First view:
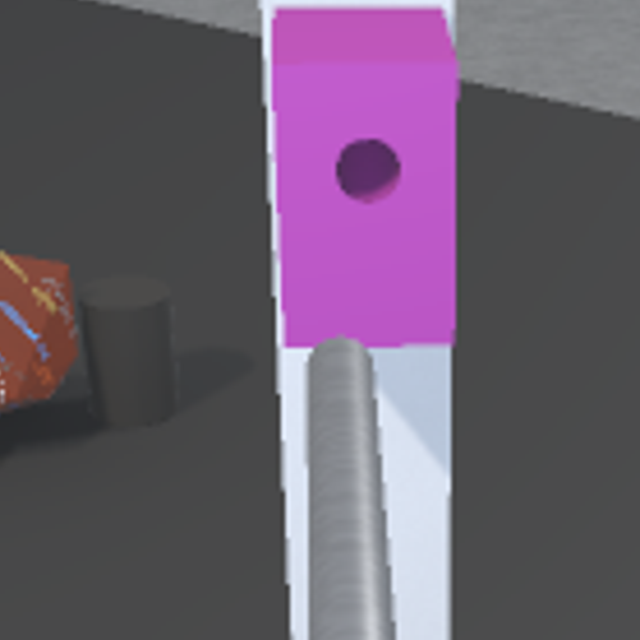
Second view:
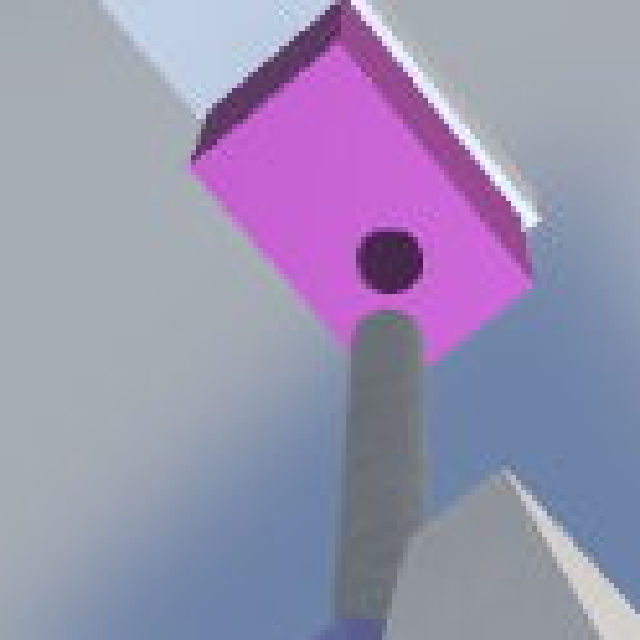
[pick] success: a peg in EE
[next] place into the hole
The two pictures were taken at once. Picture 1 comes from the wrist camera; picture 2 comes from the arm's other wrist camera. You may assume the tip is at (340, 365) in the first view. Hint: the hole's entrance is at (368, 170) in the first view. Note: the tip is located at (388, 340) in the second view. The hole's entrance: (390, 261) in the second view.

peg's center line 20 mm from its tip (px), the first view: (345, 480)
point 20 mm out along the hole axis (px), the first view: (375, 244)
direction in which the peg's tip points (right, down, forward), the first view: [-0.07, -0.57, 0.82]
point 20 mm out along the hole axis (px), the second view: (388, 335)
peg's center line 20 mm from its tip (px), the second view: (385, 445)
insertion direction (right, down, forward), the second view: [-0.03, -0.48, 0.88]
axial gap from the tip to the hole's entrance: 36.2 mm
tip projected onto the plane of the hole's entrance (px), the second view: (391, 203)
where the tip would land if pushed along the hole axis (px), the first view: (333, 213)

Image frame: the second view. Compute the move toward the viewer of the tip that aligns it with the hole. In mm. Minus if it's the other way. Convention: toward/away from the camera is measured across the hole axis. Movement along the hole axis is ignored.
-5.2

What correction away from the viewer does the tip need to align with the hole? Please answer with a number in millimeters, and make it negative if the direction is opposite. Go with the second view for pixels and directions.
5.2

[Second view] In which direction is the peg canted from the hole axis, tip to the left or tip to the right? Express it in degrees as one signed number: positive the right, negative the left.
0
